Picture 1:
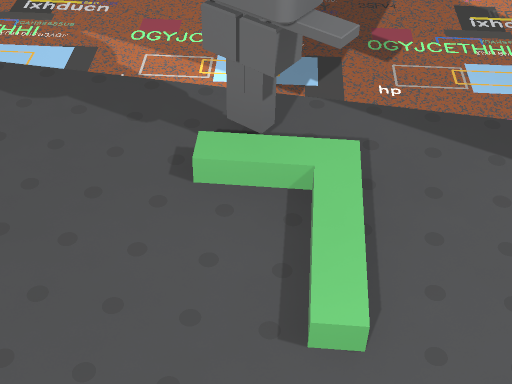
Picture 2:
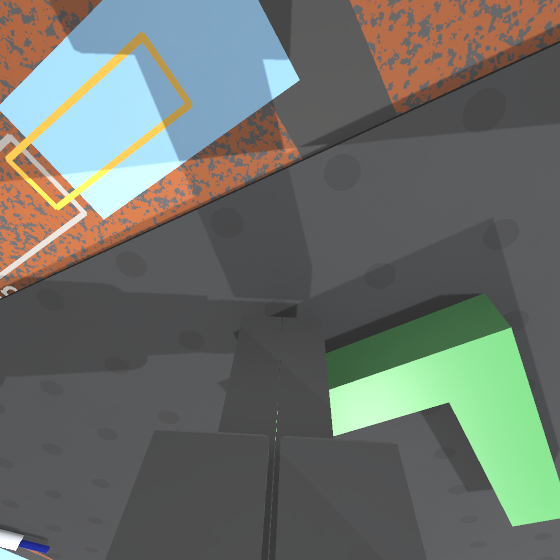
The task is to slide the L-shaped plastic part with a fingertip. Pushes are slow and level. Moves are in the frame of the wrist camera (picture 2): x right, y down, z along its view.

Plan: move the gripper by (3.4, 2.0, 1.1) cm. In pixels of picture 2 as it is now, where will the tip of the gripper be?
(381, 384)

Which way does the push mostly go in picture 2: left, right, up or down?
right

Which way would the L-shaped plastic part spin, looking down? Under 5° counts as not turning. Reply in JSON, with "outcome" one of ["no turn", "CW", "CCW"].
{"outcome": "no turn"}
